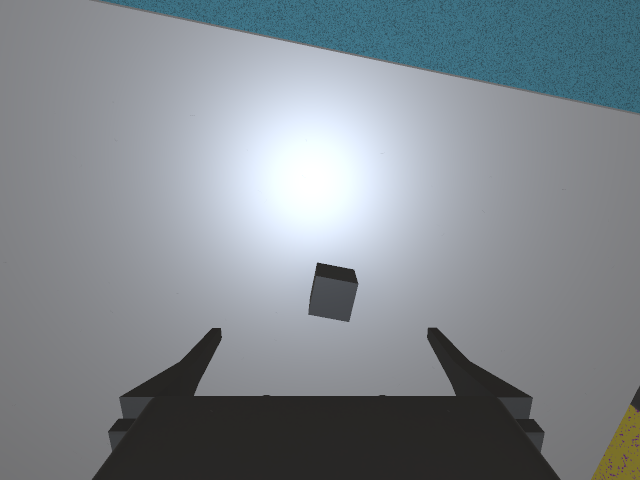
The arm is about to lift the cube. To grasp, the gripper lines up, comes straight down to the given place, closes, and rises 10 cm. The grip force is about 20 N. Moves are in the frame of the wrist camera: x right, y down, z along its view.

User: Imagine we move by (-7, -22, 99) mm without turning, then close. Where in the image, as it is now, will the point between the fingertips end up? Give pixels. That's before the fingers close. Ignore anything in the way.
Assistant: (314, 270)

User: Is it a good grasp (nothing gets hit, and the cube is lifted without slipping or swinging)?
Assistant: Yes
